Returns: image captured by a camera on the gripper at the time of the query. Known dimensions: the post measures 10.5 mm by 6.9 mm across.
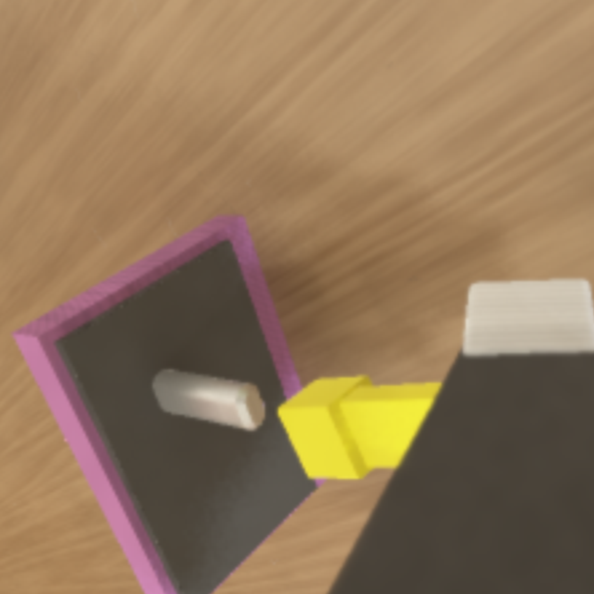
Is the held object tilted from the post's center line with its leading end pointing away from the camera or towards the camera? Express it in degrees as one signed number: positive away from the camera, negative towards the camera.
9
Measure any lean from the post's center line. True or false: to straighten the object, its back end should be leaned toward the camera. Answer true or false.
false
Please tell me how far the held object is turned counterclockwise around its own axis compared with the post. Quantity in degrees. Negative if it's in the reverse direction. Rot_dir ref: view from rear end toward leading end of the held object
-3
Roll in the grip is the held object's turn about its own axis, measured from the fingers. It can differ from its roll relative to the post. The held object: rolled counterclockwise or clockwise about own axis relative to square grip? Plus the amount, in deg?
Counterclockwise, 1°
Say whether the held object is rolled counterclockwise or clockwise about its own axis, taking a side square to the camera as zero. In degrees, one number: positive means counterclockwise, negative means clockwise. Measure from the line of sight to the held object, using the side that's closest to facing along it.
31
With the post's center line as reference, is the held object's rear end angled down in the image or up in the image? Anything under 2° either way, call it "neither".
Up
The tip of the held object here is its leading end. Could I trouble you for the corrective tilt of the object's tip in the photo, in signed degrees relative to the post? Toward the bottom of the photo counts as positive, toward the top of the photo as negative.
-8°
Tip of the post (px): [255, 407]
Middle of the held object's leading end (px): [313, 427]
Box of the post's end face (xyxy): [245, 391, 264, 424]
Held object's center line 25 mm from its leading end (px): [401, 426]
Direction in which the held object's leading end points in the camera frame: [-0.76, 0.07, 0.65]
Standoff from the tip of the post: 16.5 mm
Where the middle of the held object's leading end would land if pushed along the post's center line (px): [256, 416]
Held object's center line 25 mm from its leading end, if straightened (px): [412, 448]
